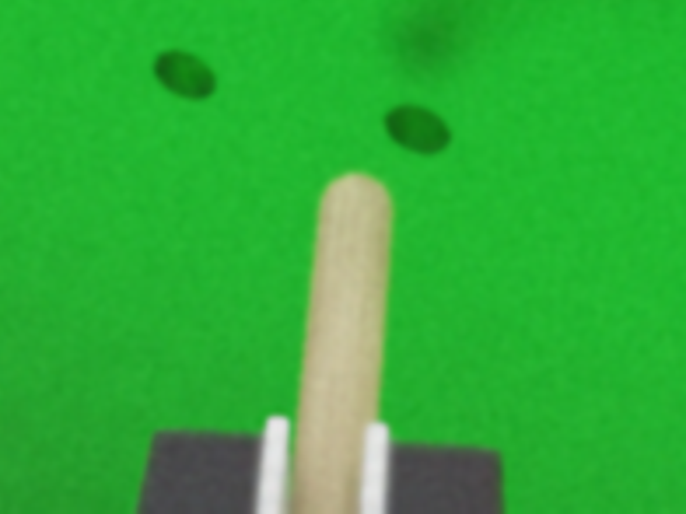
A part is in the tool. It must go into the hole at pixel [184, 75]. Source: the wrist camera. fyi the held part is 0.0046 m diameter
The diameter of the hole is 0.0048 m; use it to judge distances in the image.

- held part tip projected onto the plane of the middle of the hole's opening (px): [384, 120]
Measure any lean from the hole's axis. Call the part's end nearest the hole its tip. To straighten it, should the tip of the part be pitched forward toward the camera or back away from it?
The tip should be pitched forward toward the camera.
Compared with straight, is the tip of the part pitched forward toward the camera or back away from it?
The tip is pitched back away from the camera.
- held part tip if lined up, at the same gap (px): [152, 137]
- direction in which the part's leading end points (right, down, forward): [0.09, -0.57, 0.81]
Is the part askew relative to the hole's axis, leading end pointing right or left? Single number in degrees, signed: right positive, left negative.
-12.5
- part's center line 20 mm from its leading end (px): [335, 443]
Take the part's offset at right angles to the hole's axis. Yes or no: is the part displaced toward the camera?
Yes
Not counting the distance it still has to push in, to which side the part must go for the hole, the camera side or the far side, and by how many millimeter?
To the far side, 4.7 mm.
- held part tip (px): [358, 185]
